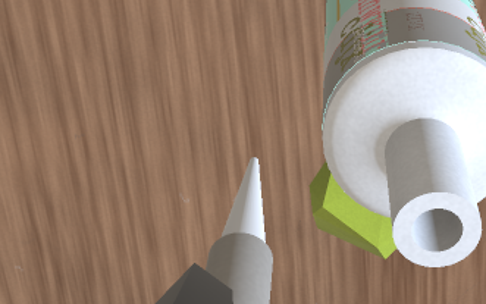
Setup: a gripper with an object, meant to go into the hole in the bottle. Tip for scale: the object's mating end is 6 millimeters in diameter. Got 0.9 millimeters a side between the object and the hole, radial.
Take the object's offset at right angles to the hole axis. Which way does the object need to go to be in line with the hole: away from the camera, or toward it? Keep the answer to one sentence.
It needs to go away from the camera.
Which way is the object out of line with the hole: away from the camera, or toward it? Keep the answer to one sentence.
It is out of line toward the camera.
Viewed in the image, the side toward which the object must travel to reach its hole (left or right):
Right
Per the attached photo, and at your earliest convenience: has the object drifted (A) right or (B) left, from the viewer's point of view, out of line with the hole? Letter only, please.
B
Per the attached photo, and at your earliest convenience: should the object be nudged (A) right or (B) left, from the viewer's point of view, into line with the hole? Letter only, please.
A
